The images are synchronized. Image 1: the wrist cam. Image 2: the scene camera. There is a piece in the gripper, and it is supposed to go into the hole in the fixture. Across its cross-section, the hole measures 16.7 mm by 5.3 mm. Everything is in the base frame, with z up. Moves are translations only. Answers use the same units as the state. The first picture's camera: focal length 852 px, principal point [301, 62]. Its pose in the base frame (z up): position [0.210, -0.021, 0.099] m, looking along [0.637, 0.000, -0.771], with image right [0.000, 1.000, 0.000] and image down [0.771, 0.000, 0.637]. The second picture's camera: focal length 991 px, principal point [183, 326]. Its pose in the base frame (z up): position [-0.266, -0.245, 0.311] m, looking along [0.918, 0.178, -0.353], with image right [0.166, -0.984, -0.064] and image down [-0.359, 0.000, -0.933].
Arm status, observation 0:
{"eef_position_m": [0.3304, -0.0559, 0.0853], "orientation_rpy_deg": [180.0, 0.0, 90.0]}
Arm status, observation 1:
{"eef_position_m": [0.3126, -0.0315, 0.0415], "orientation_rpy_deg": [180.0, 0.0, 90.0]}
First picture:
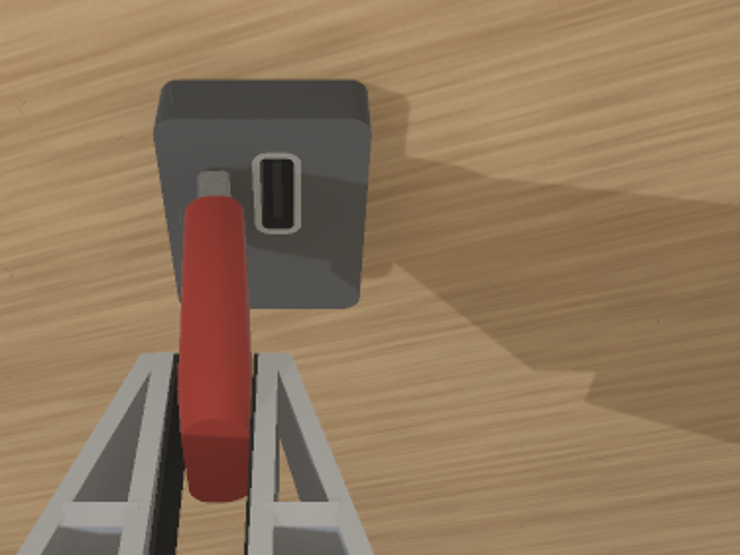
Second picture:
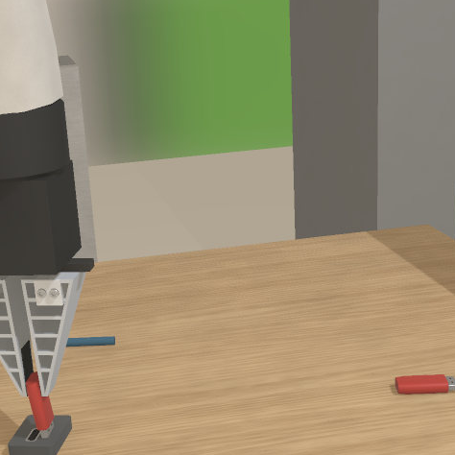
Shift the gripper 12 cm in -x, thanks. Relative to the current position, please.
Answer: [-0.1200, 0.0000, 0.0000]
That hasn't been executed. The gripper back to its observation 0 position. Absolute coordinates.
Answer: [0.3304, -0.0559, 0.0853]
